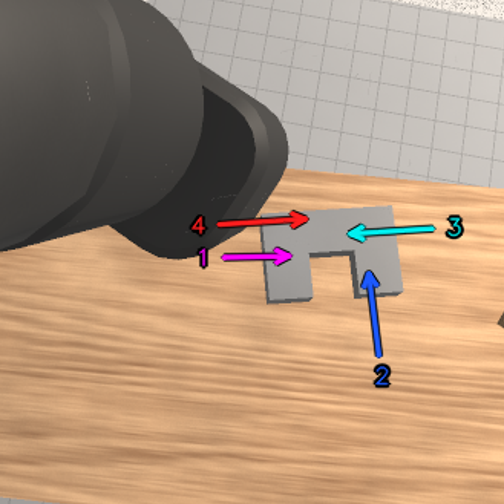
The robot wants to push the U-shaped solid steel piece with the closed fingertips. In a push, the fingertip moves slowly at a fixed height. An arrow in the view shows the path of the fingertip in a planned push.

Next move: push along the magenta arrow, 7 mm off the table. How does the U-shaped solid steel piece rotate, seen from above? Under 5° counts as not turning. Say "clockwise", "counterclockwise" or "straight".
straight
